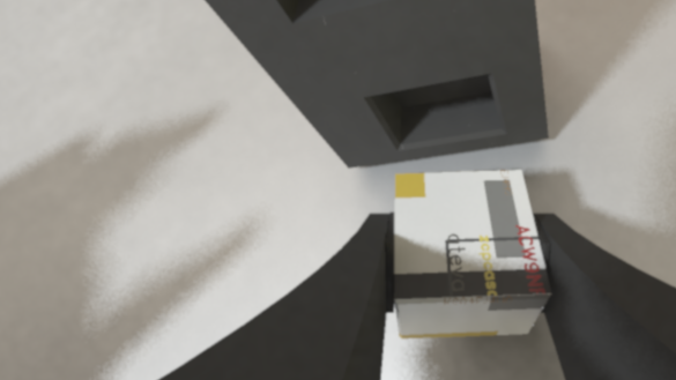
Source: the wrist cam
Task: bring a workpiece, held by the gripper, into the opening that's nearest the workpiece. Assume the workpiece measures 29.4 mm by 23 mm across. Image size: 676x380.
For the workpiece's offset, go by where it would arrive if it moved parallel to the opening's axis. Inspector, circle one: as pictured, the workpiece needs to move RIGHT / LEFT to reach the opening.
Left
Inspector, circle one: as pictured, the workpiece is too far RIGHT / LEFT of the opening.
Right
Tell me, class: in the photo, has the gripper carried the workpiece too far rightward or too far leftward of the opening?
It has carried it too far rightward.
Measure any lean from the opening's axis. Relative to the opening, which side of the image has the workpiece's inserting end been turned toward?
Left
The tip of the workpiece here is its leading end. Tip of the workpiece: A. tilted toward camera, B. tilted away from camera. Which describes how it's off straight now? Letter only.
B
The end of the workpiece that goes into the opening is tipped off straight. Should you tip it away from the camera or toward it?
toward
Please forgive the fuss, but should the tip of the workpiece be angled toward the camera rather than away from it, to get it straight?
Yes
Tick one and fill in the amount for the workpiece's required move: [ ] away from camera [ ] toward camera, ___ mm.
Toward camera, 1.5 mm
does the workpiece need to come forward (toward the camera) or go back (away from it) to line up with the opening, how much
forward, 1.5 mm
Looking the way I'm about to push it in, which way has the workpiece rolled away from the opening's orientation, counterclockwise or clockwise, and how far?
Clockwise, 16°.
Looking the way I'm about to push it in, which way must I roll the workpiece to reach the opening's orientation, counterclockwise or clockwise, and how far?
Counterclockwise, 16°.
